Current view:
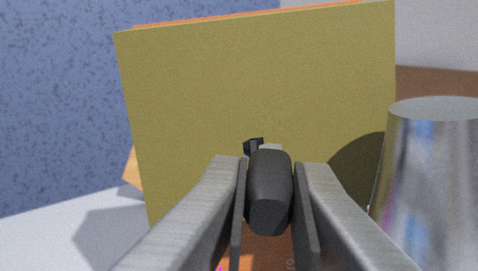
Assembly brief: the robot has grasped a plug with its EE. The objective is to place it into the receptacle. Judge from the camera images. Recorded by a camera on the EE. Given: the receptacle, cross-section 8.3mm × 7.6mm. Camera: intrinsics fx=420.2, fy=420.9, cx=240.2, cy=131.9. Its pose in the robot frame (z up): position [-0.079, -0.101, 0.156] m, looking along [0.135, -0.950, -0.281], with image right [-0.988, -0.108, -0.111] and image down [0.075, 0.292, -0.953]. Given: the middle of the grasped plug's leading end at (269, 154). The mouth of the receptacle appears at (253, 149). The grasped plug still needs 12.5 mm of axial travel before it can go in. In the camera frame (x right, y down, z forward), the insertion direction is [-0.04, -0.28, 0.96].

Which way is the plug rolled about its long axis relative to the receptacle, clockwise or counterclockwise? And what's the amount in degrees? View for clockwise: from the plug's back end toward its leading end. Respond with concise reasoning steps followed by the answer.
Across its leading end, its midline runs from (258, 153) to (280, 155)
Matched to the receptacle, that would run from (258, 155) to (280, 153)
So it's rolled about 10° clockwise
=> 10° clockwise
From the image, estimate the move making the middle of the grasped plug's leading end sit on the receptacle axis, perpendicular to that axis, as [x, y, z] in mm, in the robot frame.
[4.4, 0.7, -1.9]
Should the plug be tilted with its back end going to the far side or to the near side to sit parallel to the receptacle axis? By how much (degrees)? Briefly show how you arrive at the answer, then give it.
If it were straight, the plug would be seen about 20° from end-on
It's seen about 23° from end-on
Its back end leans 23 - 20 = 3° to the far side, so its leading end points to the near side
=> 3° to the near side
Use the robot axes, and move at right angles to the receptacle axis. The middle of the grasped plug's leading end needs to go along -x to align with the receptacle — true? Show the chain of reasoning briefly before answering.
Move right ≈ -4.7 mm, along [-0.98, -0.15, 0.15]
Move to the far side ≈ 1.3 mm, along [-0.15, -0.02, -0.99]
x: -4.7 × -0.98 + 1.3 × -0.15 = 4.4 mm
=> no
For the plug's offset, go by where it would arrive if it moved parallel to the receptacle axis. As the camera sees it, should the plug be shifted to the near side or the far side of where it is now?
the far side
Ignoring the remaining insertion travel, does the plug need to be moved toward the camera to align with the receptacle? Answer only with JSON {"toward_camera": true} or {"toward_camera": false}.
{"toward_camera": false}
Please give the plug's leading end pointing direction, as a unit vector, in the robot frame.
[0.03, -1.00, 0.06]
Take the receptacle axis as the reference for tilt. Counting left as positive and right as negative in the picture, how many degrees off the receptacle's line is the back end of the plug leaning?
7°
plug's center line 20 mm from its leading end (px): (269, 182)
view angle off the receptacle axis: 19°
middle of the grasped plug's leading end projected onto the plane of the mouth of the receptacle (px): (265, 142)
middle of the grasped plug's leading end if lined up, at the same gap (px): (256, 161)
